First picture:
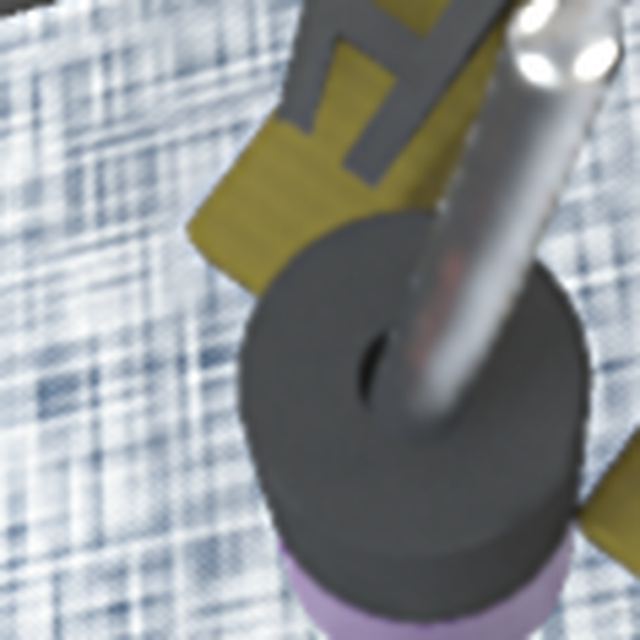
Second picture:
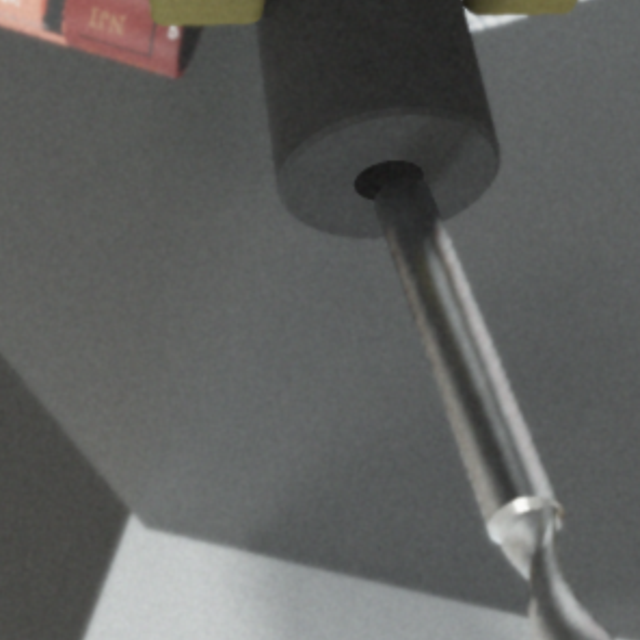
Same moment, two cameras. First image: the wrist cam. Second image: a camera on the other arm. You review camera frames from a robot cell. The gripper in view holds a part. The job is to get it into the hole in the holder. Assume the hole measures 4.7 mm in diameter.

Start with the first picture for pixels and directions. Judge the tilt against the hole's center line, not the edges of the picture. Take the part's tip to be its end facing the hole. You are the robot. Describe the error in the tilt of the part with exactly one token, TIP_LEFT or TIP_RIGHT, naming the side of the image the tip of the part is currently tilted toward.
TIP_LEFT

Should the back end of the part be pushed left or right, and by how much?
Left, 12.4°

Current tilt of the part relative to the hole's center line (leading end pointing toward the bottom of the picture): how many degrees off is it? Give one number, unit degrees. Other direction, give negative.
13.5

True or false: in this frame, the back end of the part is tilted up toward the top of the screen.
True

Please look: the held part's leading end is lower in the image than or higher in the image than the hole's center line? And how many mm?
lower, 1.5 mm

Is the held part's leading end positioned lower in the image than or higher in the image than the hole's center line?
lower
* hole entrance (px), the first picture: (413, 377)
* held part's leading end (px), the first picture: (414, 408)
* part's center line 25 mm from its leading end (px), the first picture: (549, 84)
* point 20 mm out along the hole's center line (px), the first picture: (400, 241)
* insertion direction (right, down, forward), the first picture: [0.07, 0.29, 0.95]
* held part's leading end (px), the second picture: (401, 197)
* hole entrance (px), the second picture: (388, 181)
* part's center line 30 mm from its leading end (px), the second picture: (541, 559)
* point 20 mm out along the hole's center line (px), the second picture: (441, 458)
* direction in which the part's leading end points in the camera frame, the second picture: [-0.07, -0.60, 0.80]
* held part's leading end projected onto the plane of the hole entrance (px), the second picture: (399, 190)
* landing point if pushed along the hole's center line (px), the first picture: (414, 411)
